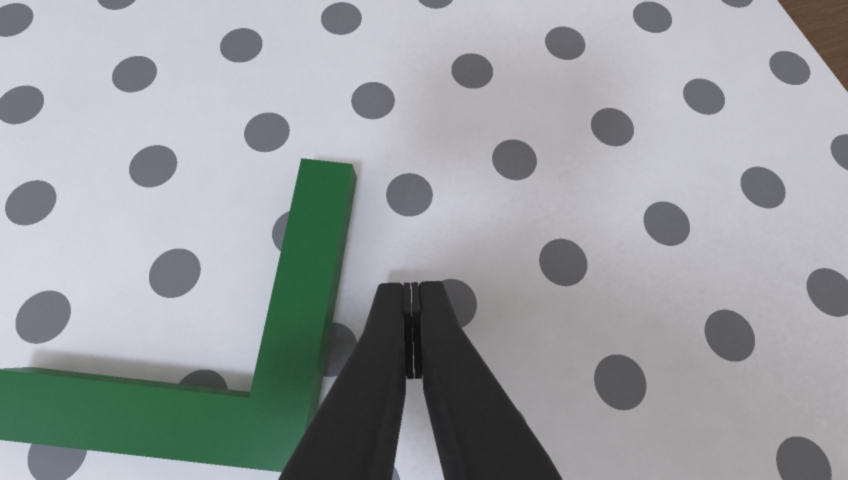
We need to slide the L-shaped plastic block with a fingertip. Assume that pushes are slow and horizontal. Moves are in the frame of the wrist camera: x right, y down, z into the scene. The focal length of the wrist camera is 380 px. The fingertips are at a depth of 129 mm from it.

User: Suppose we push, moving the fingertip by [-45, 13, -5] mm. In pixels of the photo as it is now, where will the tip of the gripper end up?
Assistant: [272, 353]

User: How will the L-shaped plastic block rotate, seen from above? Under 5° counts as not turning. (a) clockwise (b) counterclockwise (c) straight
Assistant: c

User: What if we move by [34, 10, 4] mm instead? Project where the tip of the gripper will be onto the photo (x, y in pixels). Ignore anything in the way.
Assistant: [510, 337]
